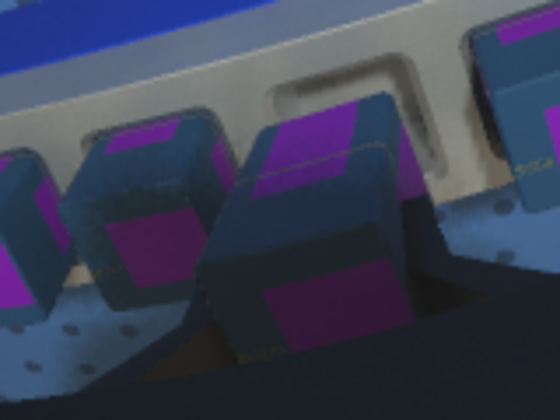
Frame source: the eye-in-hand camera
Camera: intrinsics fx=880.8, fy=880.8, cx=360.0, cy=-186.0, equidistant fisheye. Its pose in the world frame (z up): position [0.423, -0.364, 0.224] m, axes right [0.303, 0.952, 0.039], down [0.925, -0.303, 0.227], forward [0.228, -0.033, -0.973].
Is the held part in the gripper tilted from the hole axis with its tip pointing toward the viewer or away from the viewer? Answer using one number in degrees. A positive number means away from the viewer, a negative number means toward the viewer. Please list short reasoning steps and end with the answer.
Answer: Tip at (346, 171)
50 mm back along its center line: (317, 317)
If it were straight, that would be at (343, 346)
The difference has a component of 26.5 px toward the viewer
At about 5.3 px/mm, that's 26.5 / 5.3 = 5.0 mm
Its rear end leans asin(5.0 / 50) = 6° that way, so its tip points away from the viewer
Answer: 6

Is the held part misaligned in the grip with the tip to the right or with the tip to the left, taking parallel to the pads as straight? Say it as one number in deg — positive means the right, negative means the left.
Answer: 2

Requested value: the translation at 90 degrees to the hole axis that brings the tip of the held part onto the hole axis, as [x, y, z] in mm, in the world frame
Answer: [0.1, 1.9, 0.0]

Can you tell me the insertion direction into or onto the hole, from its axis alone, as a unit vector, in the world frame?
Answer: [0.11, 0.00, -0.99]

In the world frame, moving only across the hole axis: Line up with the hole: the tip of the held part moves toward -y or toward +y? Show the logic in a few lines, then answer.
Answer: Move to the right ≈ 1.8 mm, along [0.31, 0.95, 0.04]
Move away from the viewer ≈ -0.5 mm, along [0.94, -0.32, 0.11]
y: 1.8 × 0.95 + -0.5 × -0.32 = 1.9 mm
Answer: +y

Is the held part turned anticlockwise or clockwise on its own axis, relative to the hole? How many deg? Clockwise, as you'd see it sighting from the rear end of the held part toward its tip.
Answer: Anticlockwise, 2°

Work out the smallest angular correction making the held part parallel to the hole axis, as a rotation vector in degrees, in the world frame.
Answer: [-2, 7, 0]

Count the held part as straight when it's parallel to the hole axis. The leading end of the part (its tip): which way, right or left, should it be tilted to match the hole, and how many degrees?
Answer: Left, 4°

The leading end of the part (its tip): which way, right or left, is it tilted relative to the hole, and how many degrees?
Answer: Right, 4°
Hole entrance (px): (356, 137)
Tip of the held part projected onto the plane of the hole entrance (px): (347, 139)
